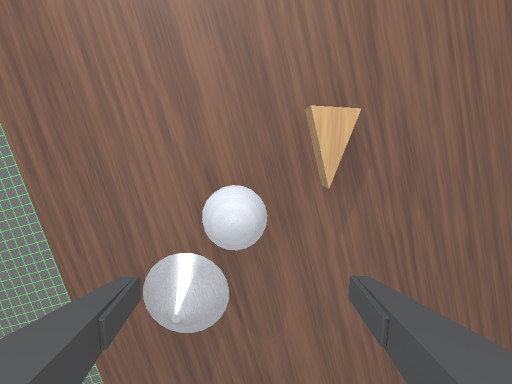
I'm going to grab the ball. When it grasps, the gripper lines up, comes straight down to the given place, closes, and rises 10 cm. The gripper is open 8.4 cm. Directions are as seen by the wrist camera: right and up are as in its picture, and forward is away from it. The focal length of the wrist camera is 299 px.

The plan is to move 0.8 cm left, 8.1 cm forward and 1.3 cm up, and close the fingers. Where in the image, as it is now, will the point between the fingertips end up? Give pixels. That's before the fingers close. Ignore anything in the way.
(237, 229)

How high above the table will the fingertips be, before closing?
6.2 cm

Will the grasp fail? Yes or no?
Yes

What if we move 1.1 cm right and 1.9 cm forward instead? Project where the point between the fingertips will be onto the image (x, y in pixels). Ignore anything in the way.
(270, 273)

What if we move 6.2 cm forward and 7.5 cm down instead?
(249, 377)

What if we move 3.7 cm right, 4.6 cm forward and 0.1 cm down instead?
(315, 261)

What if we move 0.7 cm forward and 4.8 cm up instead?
(246, 169)

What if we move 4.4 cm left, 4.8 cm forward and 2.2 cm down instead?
(170, 299)

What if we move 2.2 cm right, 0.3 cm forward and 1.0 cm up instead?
(298, 259)

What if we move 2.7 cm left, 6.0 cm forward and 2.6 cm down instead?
(204, 298)
